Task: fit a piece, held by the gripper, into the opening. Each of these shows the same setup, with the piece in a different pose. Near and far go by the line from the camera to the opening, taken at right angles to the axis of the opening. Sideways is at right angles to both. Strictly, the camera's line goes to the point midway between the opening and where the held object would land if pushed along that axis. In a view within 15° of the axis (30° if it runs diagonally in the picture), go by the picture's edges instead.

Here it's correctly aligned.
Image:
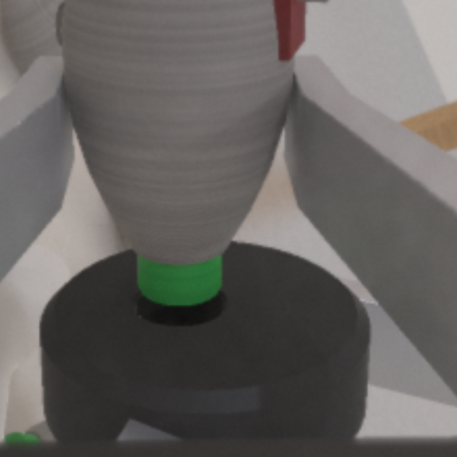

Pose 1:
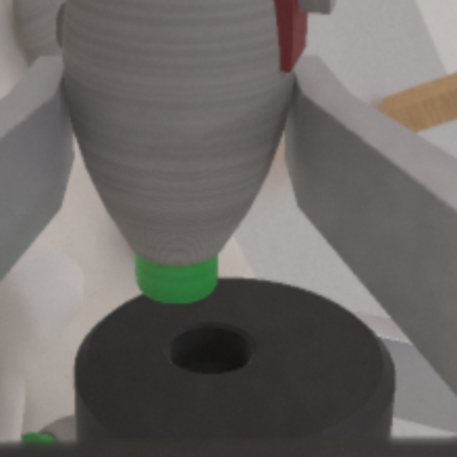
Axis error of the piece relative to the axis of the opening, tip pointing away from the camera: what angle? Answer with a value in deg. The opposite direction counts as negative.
2
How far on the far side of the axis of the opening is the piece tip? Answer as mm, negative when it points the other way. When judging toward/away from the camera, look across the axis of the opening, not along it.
0.4
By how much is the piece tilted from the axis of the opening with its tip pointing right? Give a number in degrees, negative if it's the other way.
-1
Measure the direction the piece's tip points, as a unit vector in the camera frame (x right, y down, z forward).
[-0.02, 0.92, 0.38]
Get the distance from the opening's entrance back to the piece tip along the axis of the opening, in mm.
12.0 mm

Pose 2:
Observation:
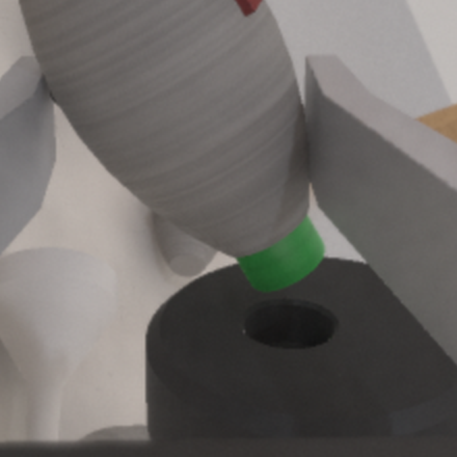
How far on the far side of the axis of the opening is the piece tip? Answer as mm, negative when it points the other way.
5.4
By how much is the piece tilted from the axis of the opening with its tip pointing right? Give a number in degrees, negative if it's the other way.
30
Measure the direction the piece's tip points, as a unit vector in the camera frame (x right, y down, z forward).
[0.50, 0.84, 0.24]
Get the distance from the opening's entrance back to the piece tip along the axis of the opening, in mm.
7.0 mm

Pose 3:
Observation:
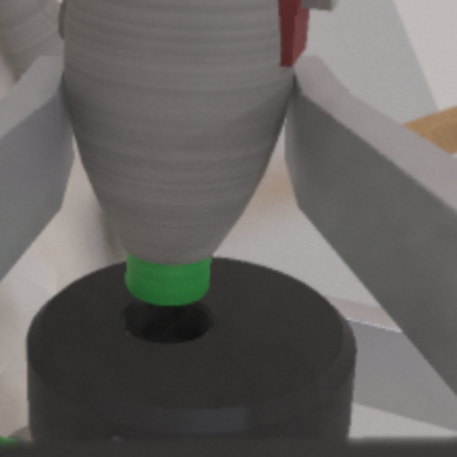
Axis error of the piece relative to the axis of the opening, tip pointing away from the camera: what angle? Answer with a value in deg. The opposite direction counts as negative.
0
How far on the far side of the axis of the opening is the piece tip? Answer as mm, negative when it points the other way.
0.4
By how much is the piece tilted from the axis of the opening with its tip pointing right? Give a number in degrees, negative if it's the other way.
-2
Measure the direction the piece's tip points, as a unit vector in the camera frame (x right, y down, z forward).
[-0.06, 0.95, 0.31]
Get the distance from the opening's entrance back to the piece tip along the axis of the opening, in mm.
5.7 mm

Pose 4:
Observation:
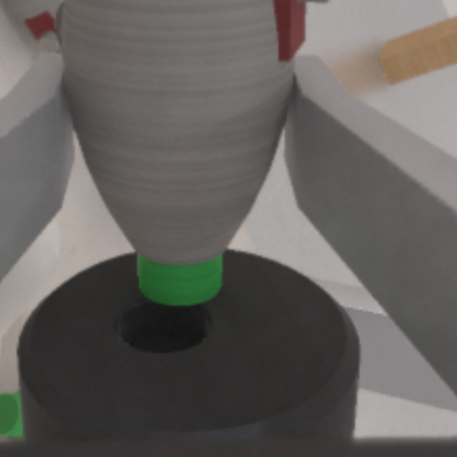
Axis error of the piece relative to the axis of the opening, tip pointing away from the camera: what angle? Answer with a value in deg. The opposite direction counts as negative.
-5
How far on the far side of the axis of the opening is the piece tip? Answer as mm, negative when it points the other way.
6.6
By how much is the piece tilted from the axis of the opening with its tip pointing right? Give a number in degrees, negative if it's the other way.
0
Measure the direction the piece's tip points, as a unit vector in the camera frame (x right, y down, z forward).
[0.00, 0.95, 0.32]
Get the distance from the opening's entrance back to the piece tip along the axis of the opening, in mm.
2.5 mm

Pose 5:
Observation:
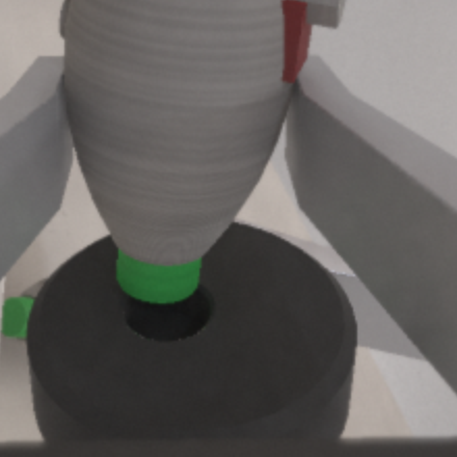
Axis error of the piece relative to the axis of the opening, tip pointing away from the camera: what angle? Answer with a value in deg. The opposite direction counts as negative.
-9
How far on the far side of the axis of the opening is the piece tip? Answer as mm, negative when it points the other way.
3.8
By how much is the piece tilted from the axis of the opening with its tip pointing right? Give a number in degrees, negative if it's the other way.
-6
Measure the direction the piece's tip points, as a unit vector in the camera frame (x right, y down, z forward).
[-0.11, 0.92, 0.39]
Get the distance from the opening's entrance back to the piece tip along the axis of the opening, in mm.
2.2 mm

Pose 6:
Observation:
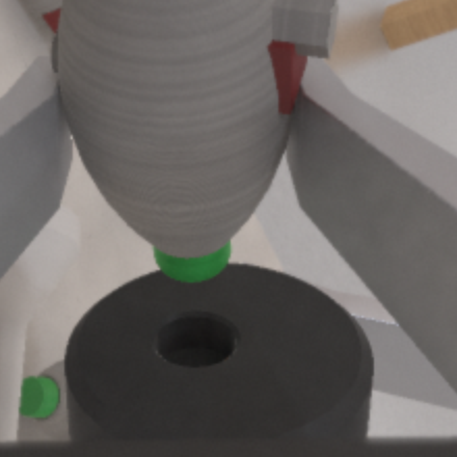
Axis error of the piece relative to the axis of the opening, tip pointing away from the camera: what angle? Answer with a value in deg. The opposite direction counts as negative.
16
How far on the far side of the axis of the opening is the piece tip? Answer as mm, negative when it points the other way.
5.3
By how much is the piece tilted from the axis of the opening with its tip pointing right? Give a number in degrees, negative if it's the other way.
3
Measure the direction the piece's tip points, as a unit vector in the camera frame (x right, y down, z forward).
[0.05, 0.74, 0.67]
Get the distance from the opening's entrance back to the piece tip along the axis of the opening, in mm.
14.0 mm

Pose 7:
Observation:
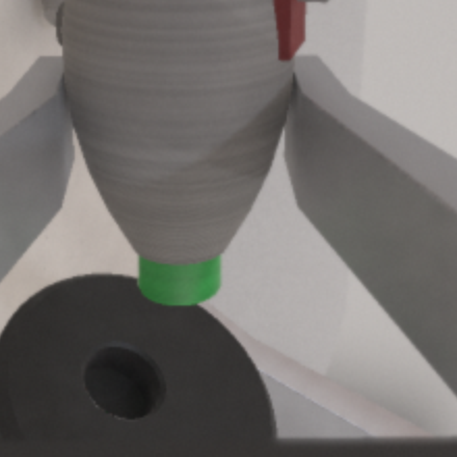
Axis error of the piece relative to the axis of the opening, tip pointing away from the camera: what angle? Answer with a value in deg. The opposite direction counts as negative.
-12
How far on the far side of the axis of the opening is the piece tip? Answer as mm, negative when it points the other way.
2.9
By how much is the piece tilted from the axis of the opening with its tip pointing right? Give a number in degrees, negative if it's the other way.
30
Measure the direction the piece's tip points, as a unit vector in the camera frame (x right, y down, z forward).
[0.00, 0.95, 0.32]
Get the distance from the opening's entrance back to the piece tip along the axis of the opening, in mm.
23.3 mm
